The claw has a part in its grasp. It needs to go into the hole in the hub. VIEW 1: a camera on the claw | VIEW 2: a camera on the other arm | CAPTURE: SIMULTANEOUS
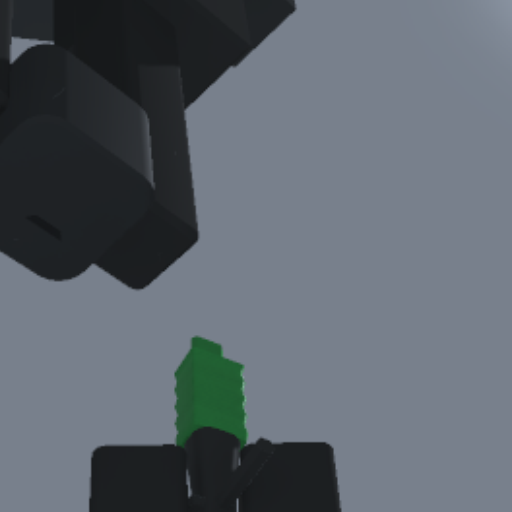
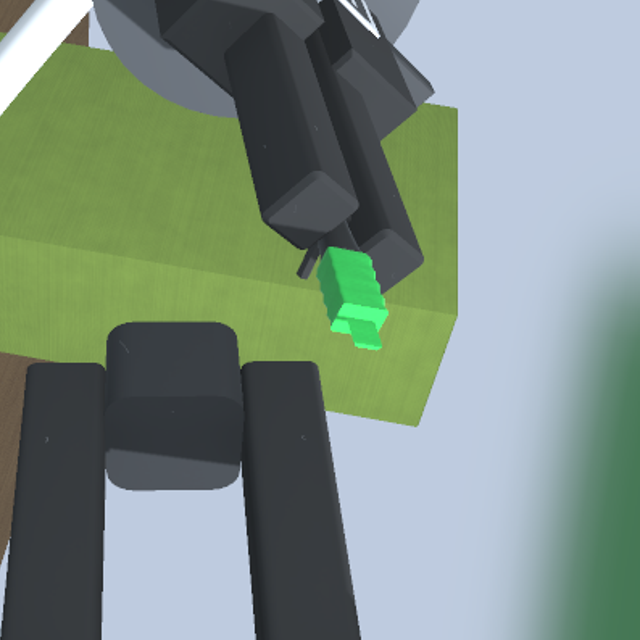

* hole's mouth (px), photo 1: [45, 226]
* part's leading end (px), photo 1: [207, 342]
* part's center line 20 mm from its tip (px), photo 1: [212, 444]
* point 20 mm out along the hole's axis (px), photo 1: [45, 335]
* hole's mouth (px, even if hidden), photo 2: [180, 353]
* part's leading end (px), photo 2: [367, 346]
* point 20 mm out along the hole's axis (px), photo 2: [177, 269]
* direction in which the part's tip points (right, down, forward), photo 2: [0.09, 0.71, -0.70]
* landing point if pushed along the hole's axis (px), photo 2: [367, 348]
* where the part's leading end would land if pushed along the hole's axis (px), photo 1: [207, 340]

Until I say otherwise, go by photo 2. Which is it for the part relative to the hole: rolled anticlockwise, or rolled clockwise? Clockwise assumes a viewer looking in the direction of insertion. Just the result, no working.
anticlockwise

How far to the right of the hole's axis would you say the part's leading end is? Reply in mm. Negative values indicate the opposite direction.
28.4

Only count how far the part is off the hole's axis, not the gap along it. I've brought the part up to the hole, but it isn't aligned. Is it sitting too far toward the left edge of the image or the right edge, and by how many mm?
The right edge, 28.4 mm

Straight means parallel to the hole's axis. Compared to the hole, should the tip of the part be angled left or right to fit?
Left.

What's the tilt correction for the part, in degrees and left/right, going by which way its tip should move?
4° left

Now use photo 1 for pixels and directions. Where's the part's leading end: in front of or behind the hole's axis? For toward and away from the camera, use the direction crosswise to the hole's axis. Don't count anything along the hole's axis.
behind

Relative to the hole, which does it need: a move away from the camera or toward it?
toward

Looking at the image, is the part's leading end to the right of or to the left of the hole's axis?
right

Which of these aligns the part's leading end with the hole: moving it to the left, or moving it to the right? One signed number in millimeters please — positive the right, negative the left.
-20.0
